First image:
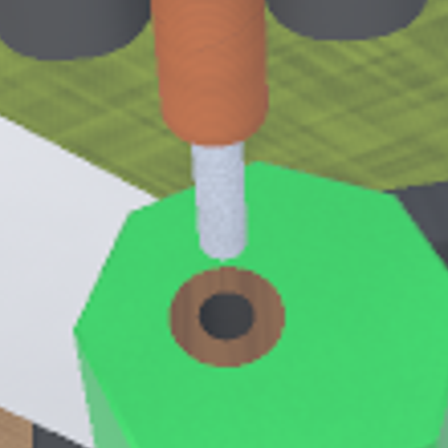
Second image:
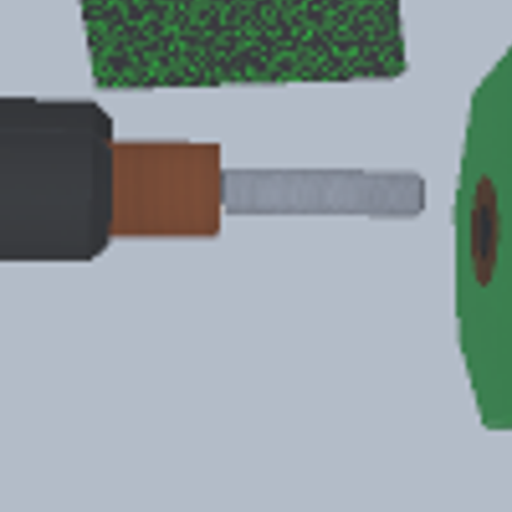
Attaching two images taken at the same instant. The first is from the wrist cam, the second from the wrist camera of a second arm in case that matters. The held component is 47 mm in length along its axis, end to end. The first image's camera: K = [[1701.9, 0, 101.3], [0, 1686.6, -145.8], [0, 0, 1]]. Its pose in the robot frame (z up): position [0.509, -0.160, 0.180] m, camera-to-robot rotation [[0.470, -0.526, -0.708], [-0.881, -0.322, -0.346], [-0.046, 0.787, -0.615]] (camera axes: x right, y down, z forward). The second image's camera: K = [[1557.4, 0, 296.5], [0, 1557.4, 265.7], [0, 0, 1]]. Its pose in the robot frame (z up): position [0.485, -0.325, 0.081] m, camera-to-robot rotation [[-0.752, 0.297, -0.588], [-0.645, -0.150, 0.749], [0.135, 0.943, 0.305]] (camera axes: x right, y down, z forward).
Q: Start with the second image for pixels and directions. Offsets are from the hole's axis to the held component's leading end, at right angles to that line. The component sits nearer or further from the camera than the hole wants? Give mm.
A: Nearer, 1 mm.
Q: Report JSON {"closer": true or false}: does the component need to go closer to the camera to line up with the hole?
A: {"closer": false}
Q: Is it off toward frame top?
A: Yes
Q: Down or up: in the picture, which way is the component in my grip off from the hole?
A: up
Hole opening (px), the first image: (226, 316)
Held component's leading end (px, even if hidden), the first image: (223, 243)
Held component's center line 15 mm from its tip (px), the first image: (216, 130)
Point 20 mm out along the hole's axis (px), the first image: (214, 169)
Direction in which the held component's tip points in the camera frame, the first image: [0.08, 0.75, 0.66]
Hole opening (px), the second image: (484, 231)
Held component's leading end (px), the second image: (422, 194)
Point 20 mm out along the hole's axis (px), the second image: (259, 228)
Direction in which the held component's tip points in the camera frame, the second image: [0.99, 0.01, 0.13]
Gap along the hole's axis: 6 mm
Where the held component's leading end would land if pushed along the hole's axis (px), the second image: (487, 195)
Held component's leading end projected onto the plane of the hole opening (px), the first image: (226, 283)
